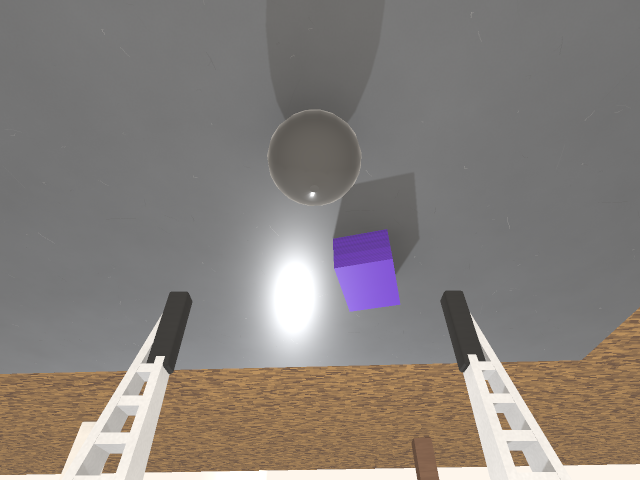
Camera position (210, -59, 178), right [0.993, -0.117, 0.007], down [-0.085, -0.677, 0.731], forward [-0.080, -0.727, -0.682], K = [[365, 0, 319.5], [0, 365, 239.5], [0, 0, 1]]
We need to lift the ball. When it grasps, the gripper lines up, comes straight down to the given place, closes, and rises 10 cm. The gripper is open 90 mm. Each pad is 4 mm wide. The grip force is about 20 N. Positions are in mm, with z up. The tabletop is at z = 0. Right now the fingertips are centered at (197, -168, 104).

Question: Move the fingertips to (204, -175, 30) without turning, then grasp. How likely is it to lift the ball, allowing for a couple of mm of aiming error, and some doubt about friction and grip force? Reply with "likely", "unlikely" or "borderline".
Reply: borderline

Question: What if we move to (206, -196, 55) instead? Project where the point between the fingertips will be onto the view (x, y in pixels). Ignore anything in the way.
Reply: (342, 246)

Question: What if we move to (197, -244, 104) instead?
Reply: (335, 380)

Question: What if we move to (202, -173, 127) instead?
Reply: (334, 364)

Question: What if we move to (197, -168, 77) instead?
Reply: (316, 240)
